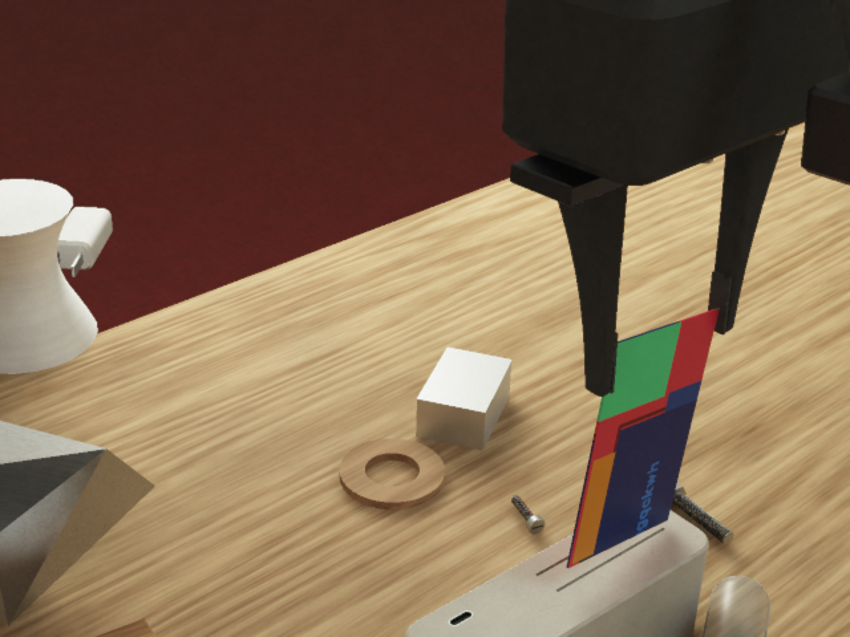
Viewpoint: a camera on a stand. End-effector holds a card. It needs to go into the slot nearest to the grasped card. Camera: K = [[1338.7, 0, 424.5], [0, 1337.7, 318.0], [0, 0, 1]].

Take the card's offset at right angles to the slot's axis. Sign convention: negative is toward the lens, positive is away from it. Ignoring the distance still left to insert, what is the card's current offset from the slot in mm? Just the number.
2.8

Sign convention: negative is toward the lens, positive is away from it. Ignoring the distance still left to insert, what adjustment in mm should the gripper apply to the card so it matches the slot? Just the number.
-2.8

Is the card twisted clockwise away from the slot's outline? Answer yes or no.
No

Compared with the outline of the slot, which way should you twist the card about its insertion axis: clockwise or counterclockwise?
Twist it clockwise.

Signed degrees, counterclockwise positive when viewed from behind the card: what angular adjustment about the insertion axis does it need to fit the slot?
-2

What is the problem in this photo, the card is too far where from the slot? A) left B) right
B

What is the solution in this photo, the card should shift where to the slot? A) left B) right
A

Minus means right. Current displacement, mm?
-1.6 mm

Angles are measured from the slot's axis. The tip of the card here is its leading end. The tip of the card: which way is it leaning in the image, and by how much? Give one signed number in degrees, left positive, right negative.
4°

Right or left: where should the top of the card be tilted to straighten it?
left

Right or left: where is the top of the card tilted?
right

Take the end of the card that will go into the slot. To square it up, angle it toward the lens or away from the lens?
Away from the lens
